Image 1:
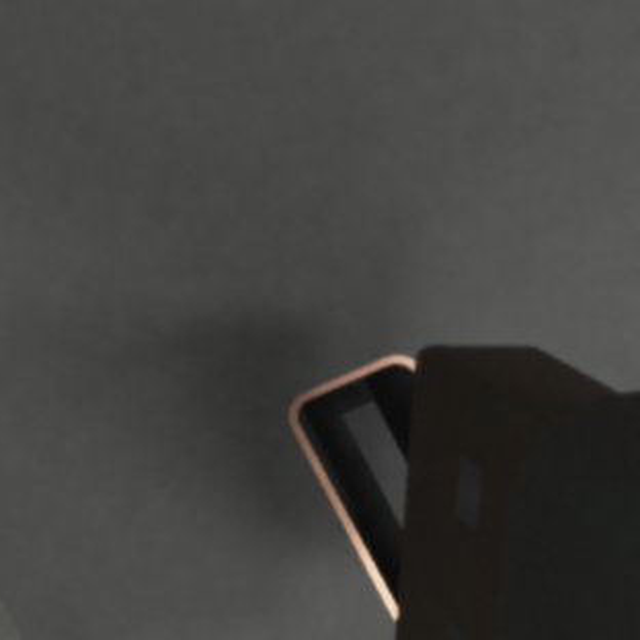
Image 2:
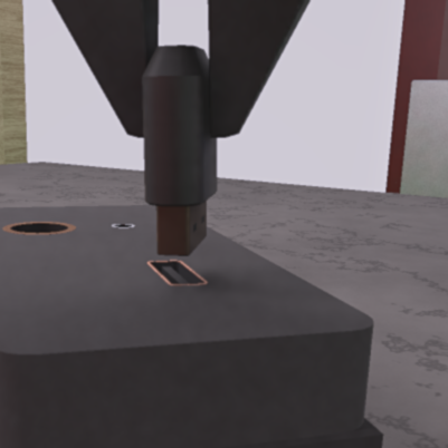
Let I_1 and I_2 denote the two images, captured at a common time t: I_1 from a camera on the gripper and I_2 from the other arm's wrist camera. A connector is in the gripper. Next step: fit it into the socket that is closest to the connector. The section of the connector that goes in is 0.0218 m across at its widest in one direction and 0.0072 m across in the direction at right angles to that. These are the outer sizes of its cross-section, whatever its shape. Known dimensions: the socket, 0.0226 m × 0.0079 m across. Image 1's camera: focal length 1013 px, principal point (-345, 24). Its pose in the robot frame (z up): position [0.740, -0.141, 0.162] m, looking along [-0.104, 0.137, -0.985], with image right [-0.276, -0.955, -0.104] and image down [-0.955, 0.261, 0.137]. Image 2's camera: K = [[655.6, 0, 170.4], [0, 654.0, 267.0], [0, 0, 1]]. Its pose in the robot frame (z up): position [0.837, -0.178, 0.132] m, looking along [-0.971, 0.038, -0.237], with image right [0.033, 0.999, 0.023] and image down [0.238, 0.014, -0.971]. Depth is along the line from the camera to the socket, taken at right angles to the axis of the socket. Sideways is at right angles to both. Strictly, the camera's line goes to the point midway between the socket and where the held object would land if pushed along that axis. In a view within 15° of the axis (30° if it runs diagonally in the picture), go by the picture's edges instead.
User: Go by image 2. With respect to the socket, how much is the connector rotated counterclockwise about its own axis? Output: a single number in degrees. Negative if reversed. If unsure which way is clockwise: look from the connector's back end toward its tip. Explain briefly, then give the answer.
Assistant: Across its tip, its midline runs from (167, 244) to (199, 245)
Matched to the socket, that would run from (167, 246) to (198, 244)
So it's rolled about 28° clockwise
So: -28

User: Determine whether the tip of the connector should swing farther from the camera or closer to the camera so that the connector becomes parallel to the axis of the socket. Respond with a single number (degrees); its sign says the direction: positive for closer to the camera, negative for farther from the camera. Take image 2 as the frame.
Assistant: 1

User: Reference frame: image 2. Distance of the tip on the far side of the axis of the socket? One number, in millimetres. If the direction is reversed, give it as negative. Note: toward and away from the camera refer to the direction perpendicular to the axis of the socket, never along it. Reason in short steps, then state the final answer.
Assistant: Image 2: tip at (183, 245), socket at (175, 272)
Image 1: tip at (464, 521), socket at (423, 524)
Let g be the gap along the axis, d the offset away from image 2's camera, and s the offset to the right in image 2
s ≈ 1.6 mm
In image 2 it looks 6.1 mm out along the axis: 0.97 g + 0.24 d = 6.1
In image 1 it looks -1.8 mm across the axis (down is positive): 0.55 d + 0.84 s = -1.8
Solving: g = 7.7 mm, d = -5.7 mm
So: -5.7

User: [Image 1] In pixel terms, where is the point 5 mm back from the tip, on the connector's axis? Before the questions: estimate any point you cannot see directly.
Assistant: (531, 578)

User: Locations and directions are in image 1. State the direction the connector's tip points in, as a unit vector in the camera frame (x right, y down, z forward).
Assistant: [0.07, -0.12, 0.99]

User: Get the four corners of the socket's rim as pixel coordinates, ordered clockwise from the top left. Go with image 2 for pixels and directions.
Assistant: (148, 262), (178, 260), (206, 283), (172, 285)

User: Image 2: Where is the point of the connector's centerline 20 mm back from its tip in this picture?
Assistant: (182, 155)

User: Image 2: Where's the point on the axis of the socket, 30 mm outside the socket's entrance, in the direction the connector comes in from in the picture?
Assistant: (178, 143)

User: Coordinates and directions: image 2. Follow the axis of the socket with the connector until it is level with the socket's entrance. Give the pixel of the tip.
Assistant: (182, 278)

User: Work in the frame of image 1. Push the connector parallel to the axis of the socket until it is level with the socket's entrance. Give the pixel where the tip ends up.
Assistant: (384, 448)

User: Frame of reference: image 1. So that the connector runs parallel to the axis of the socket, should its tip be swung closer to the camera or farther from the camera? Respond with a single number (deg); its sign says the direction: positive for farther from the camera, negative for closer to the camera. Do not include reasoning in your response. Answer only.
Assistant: 1
